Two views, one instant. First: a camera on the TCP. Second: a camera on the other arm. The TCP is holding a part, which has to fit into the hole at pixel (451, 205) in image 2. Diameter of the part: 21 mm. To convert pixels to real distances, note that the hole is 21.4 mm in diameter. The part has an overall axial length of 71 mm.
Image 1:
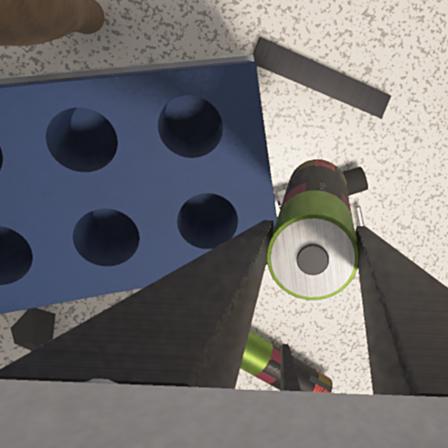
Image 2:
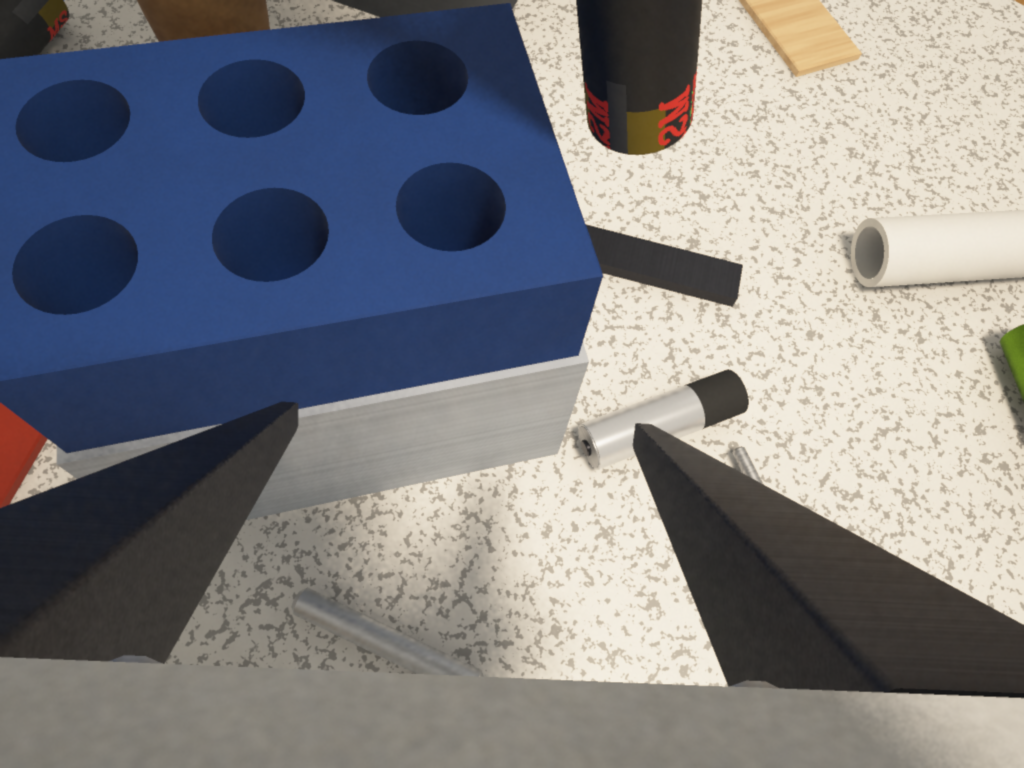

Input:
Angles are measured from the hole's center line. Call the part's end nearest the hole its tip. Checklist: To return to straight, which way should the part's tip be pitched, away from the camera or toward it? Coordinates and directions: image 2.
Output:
The tip should be pitched 1.9° toward the camera.

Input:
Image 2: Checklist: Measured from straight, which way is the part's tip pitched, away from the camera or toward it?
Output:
The tip is pitched 1.9° away from the camera.

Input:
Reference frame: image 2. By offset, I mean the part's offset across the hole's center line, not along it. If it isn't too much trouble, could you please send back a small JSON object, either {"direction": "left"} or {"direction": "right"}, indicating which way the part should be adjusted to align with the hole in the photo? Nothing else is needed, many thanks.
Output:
{"direction": "left"}

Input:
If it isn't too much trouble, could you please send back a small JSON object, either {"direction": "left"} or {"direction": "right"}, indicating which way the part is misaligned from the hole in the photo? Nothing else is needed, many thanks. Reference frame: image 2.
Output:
{"direction": "right"}

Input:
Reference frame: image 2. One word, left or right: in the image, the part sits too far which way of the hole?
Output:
right

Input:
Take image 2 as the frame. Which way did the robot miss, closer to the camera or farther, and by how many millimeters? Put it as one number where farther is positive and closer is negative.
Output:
+22.8 mm

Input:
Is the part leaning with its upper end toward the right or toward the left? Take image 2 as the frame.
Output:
Its upper end is leaning toward the left.

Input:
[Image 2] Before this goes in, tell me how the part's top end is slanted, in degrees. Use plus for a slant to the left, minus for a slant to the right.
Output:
+12.2°
